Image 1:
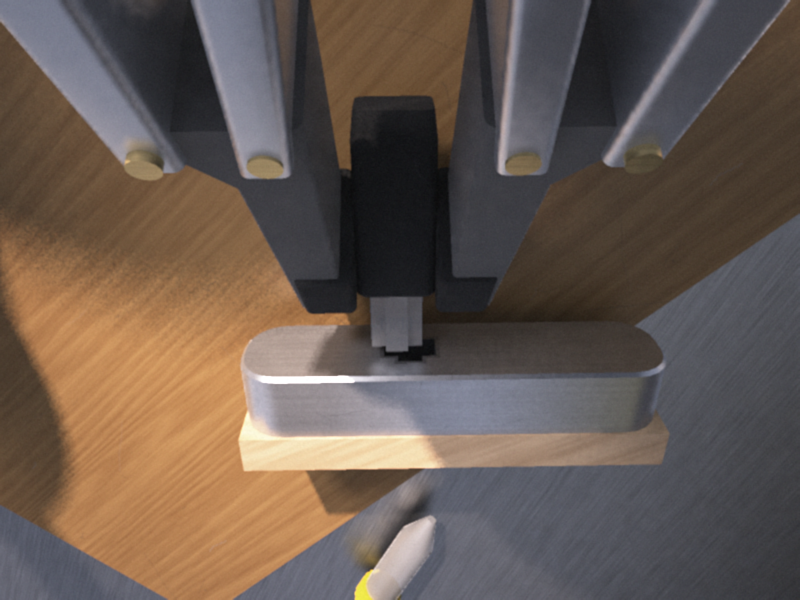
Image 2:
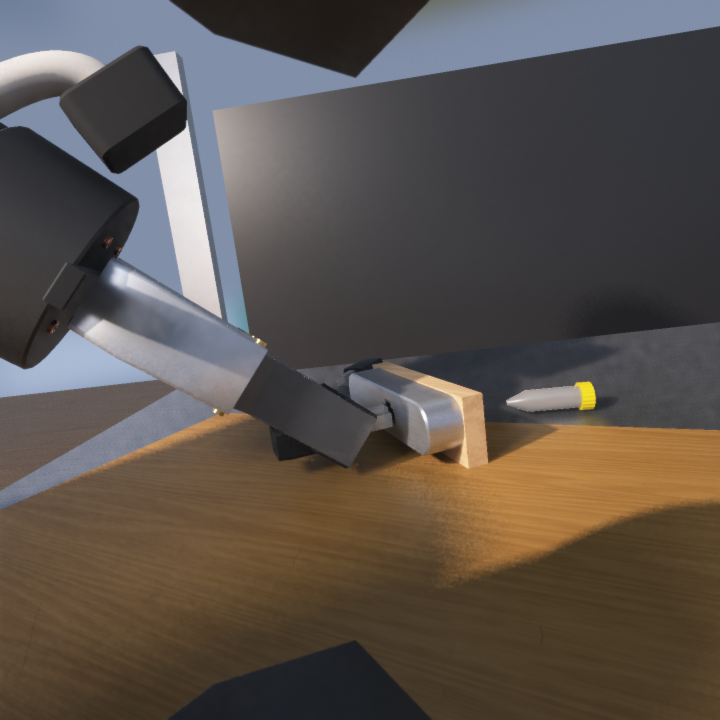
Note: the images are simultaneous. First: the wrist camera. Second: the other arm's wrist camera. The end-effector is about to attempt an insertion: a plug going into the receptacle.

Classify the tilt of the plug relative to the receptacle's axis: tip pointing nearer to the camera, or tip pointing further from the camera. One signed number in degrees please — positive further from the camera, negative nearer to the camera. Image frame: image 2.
0.0

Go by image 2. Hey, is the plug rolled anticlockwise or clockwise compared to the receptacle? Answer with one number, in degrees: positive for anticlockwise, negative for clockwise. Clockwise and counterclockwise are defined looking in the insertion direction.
0.0

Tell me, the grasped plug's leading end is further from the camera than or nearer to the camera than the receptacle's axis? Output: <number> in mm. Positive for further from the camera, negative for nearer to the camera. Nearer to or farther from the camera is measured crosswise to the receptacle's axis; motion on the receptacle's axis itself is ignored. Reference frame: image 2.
-2.8

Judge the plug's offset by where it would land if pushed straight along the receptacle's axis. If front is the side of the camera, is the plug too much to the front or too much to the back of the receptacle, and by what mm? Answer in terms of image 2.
Too much to the front, 2.8 mm.
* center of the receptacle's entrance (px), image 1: (409, 347)
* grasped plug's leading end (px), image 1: (396, 338)
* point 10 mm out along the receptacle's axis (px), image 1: (409, 311)
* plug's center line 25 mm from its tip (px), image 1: (395, 242)
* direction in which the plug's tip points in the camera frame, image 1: [0.01, 0.87, 0.49]
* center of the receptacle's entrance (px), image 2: (389, 413)
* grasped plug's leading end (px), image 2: (387, 416)
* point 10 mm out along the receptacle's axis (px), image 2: (369, 417)
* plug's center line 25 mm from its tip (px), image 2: (337, 428)
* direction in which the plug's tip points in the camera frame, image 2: [0.94, -0.18, 0.30]
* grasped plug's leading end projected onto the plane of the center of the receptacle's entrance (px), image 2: (391, 415)
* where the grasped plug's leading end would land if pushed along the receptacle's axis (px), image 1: (396, 346)

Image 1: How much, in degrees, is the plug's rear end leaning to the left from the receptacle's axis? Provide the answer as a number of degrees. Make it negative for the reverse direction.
0.0
